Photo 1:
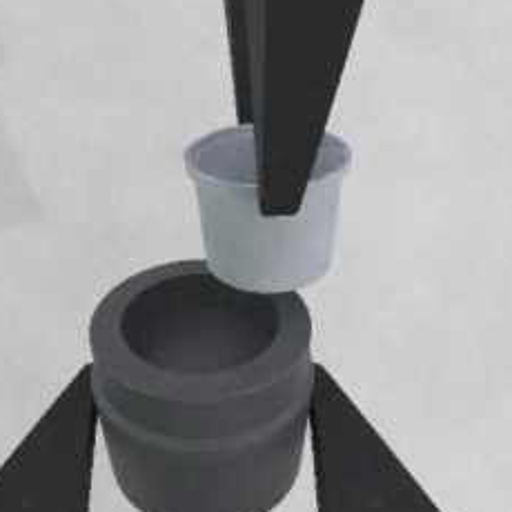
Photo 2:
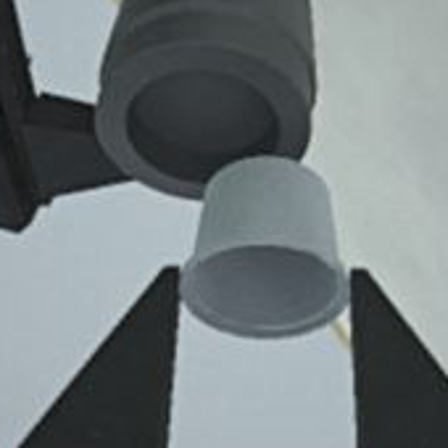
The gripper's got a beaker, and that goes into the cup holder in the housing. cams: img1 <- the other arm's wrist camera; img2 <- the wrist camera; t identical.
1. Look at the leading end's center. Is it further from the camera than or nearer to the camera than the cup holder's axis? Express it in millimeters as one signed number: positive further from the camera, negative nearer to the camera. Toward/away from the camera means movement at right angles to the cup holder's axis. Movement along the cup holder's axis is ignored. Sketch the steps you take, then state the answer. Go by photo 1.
Photo 1: leading end at [269, 254], cup holder at [199, 318]
Photo 2: leading end at [267, 203], cup holder at [202, 131]
Let g be the gap along the axis, d the offset away from photo 1's camera, and s the offset to the right in photo 1
s ≈ 14.3 mm
In photo 1 it looks 12.8 mm out along the axis: 0.78 g + 0.62 d - 0.05 s = 12.8
In photo 2 it looks 15.7 mm across the axis (right is positive): 1.0 d + 0.07 s = 15.7
Solving: g = 5.6 mm, d = 14.7 mm
So: 14.7
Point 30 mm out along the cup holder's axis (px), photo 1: [193, 179]
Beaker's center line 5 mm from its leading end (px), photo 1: [269, 234]
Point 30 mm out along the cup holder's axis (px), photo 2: [188, 250]
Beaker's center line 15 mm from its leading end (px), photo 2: [265, 258]
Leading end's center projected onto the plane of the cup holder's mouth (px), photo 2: [268, 183]
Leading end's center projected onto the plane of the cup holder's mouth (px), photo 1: [268, 276]
